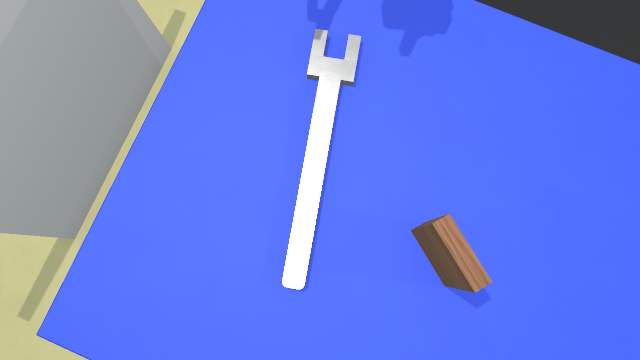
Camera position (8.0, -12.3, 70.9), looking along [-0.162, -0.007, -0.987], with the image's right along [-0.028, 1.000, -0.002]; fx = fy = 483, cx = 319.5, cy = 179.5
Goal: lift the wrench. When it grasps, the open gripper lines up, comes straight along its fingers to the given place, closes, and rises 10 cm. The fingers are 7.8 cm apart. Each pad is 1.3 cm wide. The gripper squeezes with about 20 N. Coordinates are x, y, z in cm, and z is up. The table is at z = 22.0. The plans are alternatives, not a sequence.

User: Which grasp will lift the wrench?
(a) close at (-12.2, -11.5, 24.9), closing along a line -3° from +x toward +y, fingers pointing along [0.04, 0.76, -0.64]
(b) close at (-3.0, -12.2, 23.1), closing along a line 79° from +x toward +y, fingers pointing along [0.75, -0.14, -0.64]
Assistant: (b)

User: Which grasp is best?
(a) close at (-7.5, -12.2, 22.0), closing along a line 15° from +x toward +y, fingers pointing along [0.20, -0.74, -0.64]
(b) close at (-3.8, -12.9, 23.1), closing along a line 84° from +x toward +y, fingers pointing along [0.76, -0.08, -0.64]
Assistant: (b)

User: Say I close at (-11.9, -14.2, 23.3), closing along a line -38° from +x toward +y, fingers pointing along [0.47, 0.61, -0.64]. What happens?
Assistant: A finger hits the wrench on the way in.

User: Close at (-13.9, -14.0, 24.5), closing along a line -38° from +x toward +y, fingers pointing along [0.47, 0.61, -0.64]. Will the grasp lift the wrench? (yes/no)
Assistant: no

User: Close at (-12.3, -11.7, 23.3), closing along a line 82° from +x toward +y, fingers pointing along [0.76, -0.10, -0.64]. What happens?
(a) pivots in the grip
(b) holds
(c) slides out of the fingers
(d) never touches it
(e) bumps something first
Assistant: a

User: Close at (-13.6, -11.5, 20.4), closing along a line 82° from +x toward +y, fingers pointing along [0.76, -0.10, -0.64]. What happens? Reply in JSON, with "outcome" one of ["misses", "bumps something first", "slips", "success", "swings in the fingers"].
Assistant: {"outcome": "bumps something first"}

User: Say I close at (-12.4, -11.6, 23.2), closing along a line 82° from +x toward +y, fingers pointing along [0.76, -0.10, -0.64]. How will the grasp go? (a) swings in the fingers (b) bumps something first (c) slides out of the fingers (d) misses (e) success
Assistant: a

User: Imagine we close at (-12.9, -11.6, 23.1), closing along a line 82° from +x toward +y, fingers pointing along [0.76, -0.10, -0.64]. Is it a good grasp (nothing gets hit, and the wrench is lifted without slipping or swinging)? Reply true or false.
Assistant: false
